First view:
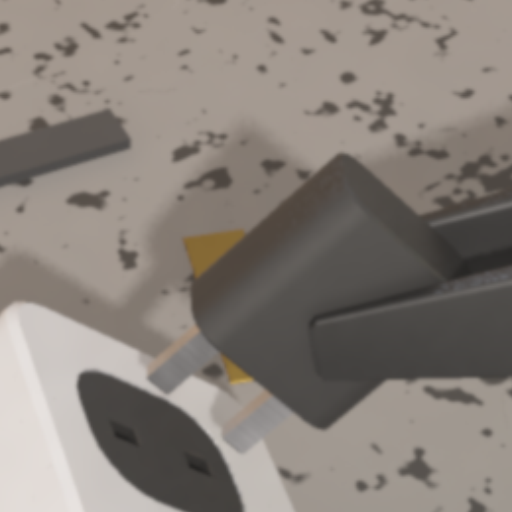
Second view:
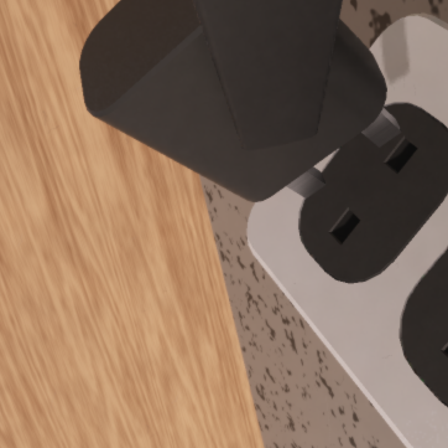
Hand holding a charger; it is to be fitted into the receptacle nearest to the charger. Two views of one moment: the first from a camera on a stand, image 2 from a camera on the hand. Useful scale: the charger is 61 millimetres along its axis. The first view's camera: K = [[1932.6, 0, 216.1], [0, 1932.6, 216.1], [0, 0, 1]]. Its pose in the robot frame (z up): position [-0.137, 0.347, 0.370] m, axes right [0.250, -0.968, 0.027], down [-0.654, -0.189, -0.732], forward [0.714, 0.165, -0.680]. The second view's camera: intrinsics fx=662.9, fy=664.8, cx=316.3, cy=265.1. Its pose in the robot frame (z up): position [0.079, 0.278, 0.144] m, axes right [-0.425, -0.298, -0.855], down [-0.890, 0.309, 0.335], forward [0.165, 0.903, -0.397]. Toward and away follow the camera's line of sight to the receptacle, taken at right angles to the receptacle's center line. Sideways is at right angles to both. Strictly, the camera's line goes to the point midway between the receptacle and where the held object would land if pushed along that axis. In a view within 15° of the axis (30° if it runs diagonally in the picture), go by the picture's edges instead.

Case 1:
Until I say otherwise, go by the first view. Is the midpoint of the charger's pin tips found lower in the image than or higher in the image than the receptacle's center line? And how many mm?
higher, 1.0 mm
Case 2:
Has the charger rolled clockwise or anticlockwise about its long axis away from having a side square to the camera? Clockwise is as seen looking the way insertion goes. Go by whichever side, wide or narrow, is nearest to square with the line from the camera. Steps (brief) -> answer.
Across its leading end, its midline runs from (144, 373) to (241, 450)
Square to the camera, that would run from (149, 360) to (237, 464)
So it's rolled about 27° anticlockwise
Final answer: anticlockwise
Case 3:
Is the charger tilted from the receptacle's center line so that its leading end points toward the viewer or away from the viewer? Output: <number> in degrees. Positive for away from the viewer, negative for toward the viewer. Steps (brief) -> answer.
If it were straight, the charger would be seen about 67° from end-on
It's seen about 67° from end-on
Its rear end leans 67 - 67 = 0°
Final answer: 0
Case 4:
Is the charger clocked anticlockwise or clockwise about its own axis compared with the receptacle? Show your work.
Across its leading end, its midline runs from (144, 373) to (241, 450)
Matched to the receptacle, that would run from (148, 389) to (236, 433)
So it's rolled about 21° clockwise
Final answer: clockwise
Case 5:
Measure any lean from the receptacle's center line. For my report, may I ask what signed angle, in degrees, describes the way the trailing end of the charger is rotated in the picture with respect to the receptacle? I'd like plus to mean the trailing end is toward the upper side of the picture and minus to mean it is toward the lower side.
-2°
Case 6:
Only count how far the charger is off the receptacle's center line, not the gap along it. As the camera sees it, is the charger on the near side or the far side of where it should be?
the far side
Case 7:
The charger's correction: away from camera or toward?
Toward the camera.
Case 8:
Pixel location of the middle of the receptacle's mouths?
(162, 447)
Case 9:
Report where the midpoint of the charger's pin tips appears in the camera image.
(193, 412)
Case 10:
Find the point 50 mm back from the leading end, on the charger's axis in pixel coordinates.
(369, 262)
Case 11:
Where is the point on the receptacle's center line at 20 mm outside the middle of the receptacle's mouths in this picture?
(227, 386)
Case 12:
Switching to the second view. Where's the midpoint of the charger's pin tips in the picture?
(350, 161)
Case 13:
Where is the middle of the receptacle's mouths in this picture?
(372, 190)
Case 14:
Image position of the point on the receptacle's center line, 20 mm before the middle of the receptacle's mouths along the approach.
(323, 159)
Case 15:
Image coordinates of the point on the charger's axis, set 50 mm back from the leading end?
(203, 49)
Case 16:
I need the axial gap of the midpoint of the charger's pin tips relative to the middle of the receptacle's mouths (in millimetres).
8.6 mm
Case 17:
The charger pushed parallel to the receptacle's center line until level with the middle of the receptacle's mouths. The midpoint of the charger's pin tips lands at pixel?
(370, 174)
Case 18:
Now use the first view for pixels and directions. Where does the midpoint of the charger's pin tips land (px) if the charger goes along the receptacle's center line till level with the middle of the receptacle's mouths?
(166, 438)
